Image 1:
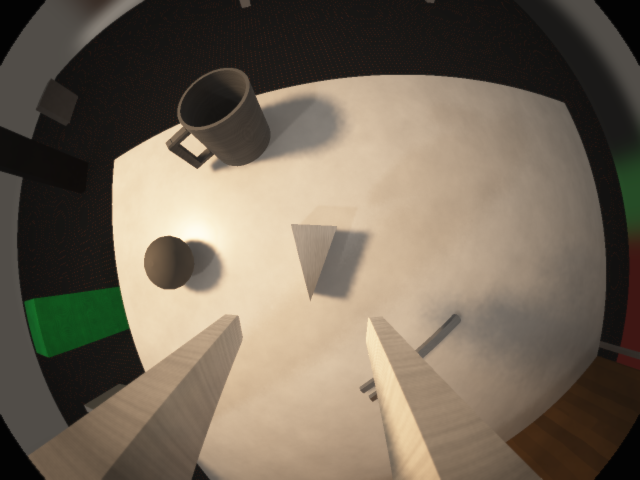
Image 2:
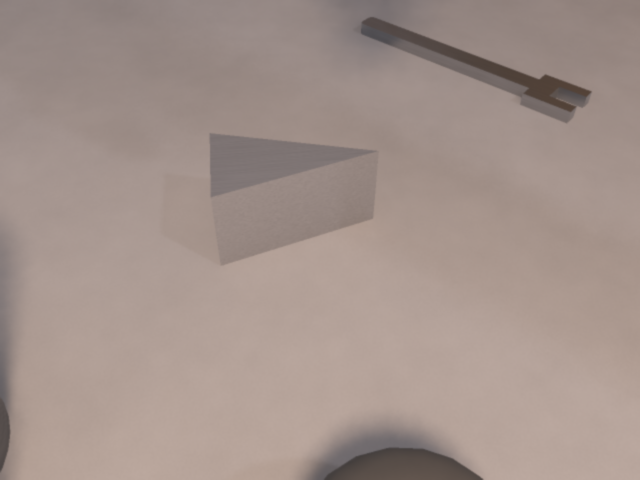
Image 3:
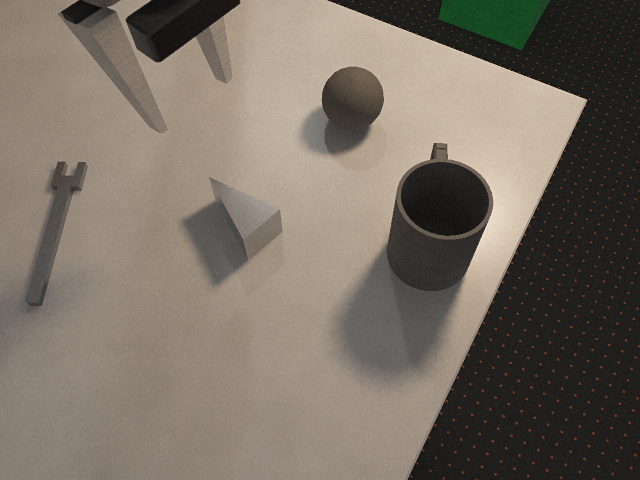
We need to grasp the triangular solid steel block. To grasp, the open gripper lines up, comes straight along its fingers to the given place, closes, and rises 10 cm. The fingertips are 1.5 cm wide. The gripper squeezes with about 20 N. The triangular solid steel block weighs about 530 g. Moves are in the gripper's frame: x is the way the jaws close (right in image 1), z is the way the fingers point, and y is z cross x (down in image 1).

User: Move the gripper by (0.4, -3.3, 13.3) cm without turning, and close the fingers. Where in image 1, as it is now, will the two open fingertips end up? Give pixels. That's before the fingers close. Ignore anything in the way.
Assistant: (286, 223) and (348, 222)

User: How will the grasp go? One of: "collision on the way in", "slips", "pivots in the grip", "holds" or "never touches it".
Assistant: holds

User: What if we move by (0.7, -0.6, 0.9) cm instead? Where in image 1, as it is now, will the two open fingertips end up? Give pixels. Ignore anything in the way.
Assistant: (256, 308) and (377, 309)

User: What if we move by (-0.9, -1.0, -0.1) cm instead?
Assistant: (220, 308) and (349, 312)

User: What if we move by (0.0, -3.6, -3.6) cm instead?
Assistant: (187, 290) and (399, 294)

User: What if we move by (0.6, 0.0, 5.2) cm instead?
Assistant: (273, 286) and (362, 286)

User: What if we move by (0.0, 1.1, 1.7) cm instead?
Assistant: (252, 327) and (360, 328)

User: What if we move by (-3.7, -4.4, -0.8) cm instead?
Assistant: (154, 243) and (281, 243)

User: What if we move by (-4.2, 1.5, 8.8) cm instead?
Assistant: (231, 283) and (298, 285)

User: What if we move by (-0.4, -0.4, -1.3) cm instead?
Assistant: (222, 334) and (364, 339)
